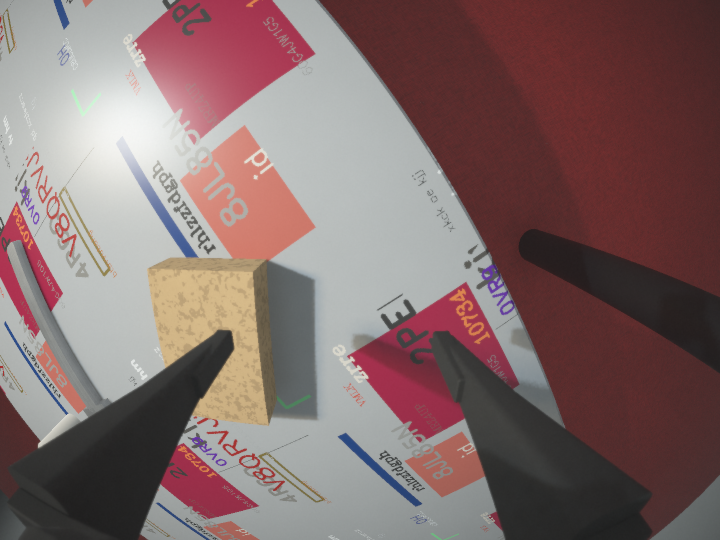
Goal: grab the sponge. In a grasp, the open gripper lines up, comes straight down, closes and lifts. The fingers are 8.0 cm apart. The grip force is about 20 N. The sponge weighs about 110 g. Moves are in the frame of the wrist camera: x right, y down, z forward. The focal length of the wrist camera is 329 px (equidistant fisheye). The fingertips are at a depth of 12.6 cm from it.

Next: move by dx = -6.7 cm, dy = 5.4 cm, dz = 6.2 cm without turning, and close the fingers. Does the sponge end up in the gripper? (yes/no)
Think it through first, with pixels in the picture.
Open fingertips: (182, 393) and (297, 403)
Their height above the table: 0.6 cm
Way in: clear.
The fingers overlap it by 1.9 cm from their tips.
Width at the pads: 5.9 cm
Once gripped, the pads press on it head-on.
Weight: about 110 g
Center of mass: (215, 343), 4.5 cm horizontally from the middle of where it's gripped
The pads can hold that.
Answer: yes

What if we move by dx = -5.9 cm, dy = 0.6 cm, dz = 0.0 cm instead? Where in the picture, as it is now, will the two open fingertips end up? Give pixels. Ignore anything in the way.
(125, 342) and (284, 354)

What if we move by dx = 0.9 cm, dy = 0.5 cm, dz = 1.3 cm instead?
(263, 346) and (445, 345)

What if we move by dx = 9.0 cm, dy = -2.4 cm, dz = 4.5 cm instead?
(433, 278) and (559, 277)

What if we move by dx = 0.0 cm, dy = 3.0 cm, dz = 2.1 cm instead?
(253, 390) and (420, 391)
